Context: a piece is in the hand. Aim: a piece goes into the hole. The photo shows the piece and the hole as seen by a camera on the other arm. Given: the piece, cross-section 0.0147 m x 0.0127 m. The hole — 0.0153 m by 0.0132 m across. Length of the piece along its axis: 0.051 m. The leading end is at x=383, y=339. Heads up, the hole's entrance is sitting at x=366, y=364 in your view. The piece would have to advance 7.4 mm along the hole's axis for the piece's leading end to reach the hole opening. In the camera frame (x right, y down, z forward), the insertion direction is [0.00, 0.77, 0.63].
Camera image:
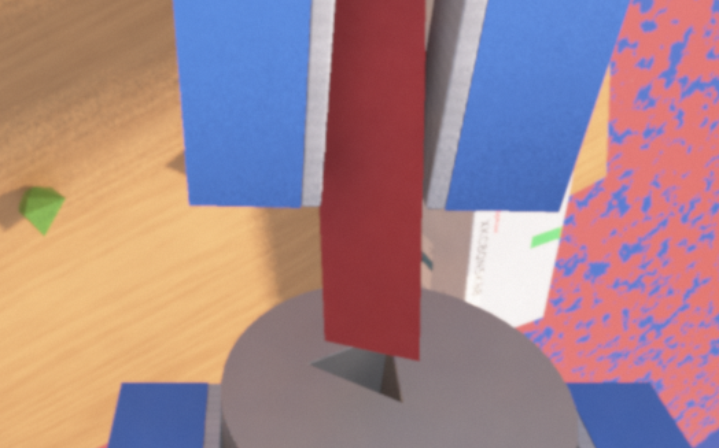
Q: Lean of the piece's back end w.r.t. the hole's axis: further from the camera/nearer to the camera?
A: Further

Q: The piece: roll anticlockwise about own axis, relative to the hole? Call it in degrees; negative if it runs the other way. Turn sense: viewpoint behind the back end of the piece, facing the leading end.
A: -4

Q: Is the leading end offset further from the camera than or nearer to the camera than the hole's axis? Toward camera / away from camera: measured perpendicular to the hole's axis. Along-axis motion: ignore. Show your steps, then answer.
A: Leading end at x=383, y=339, hole at x=366, y=364
Gap along the axis ≈ 7.4 mm
Pushed straight in, it lands at x=377, y=376
Its miss has a component of 9.7 px nearer to the camera
Scale that way ≈ 4.49 px/mm
Offset = 9.7 / 4.49 = 2.2 mm
Answer: Nearer

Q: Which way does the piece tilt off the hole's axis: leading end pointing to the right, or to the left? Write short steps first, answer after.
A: Leading end at x=383, y=339
30 mm back along its center line: x=382, y=124
If it were straight, that would be at x=414, y=144
The difference has a component of 35.3 px to the left
At about 8.37 px/mm, that's 35.3 / 8.37 = 4.2 mm
Its back end leans asin(4.2 / 30) = 8° that way, so its leading end points to the right
Answer: Right
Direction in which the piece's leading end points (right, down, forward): [0.08, 0.92, 0.38]
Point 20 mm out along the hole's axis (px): x=381, y=256
